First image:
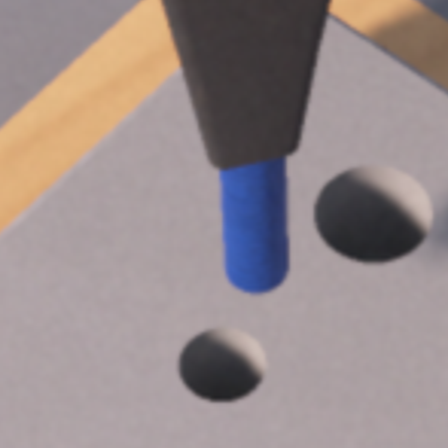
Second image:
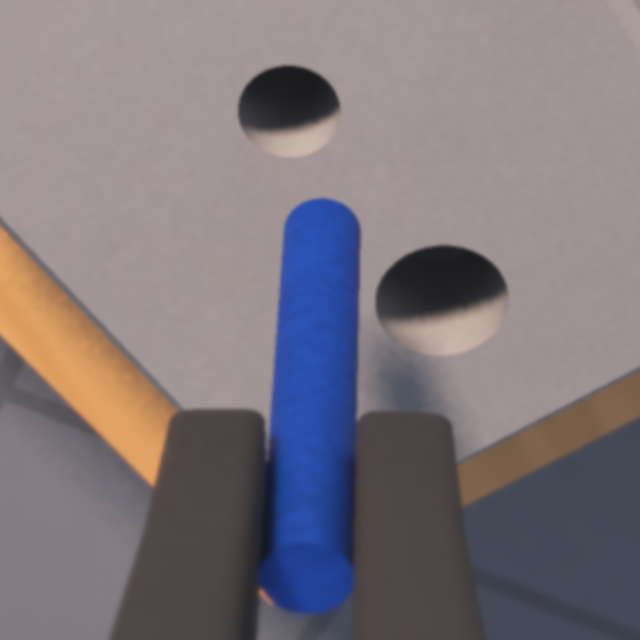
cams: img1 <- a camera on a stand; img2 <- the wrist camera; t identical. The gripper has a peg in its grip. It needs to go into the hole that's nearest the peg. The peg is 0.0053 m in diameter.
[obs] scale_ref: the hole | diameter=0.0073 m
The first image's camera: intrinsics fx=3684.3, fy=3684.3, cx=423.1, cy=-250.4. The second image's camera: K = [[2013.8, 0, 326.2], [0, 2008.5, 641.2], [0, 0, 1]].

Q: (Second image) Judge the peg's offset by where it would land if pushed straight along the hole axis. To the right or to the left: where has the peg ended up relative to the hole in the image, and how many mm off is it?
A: To the right, 2.5 mm
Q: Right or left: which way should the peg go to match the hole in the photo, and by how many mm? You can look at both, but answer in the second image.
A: Left, 2.5 mm
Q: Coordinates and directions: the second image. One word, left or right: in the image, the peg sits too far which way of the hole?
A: right
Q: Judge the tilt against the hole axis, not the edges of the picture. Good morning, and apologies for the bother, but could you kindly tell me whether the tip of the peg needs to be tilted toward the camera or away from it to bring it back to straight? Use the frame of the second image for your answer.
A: Toward
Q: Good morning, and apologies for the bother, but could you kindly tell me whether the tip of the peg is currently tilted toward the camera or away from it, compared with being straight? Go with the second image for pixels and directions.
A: Away
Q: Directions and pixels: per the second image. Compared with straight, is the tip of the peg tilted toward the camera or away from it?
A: The tip is tilted 2° away from the camera.
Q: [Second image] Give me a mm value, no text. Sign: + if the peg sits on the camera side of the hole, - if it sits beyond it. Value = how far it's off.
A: -3.5
